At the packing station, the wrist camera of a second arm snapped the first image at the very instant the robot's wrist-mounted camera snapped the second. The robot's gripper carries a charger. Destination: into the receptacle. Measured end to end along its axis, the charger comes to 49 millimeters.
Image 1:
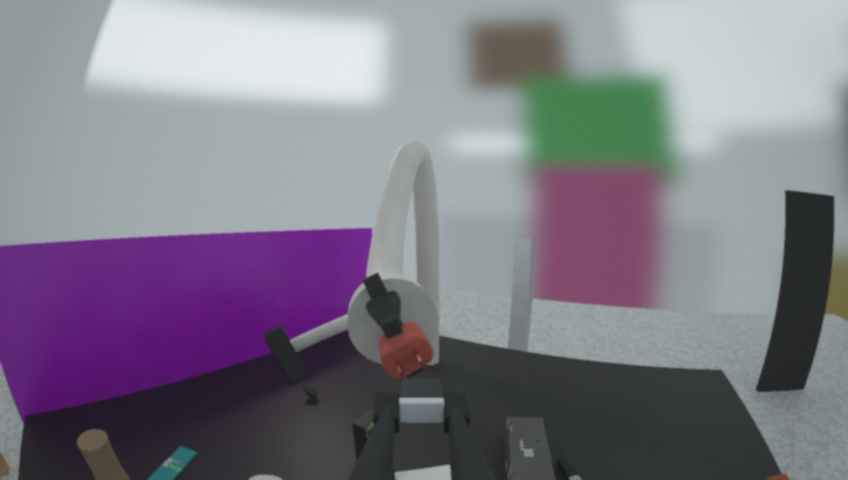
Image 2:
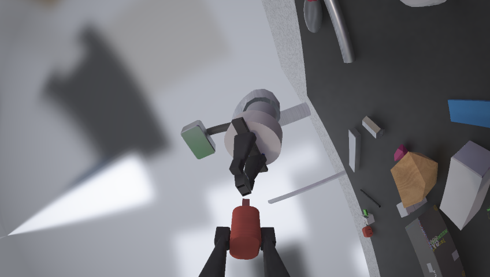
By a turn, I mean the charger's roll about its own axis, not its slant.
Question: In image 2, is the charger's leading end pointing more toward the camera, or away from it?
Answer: away
